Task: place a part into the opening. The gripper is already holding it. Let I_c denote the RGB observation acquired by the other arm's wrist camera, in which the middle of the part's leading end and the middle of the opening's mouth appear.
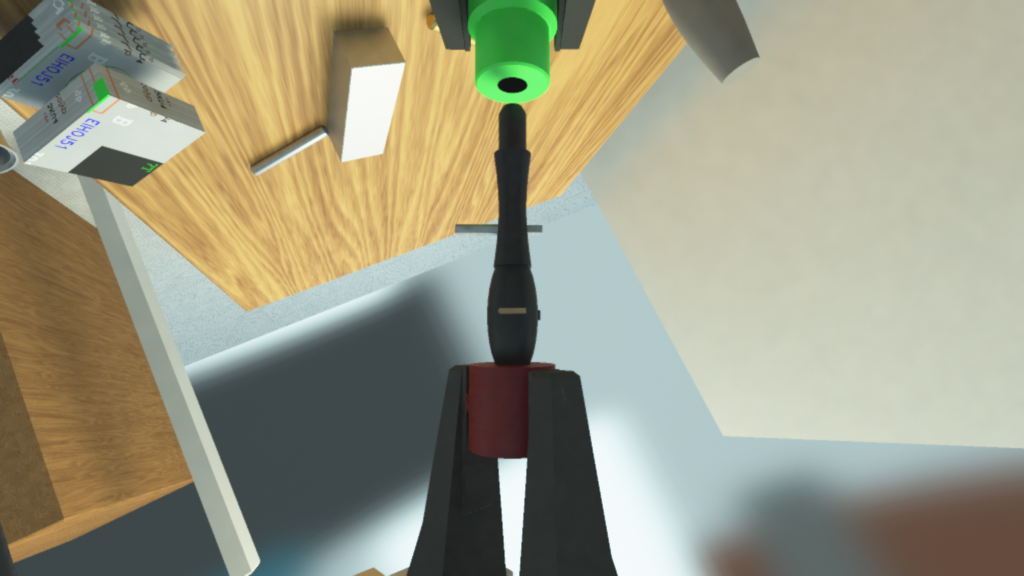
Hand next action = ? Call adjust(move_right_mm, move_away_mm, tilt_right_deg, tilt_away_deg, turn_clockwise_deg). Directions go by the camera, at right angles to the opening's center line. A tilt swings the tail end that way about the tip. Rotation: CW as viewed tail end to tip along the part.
adjust(0.0, 0.0, 0, 0, 0)
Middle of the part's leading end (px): (512, 108)
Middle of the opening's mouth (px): (512, 85)
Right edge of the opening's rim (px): (527, 85)
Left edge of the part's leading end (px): (502, 108)
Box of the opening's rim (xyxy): [497, 77, 527, 93]
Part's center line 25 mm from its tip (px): (512, 232)
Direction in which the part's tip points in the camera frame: [0.00, -1.00, 0.10]
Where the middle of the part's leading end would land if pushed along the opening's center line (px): (512, 85)
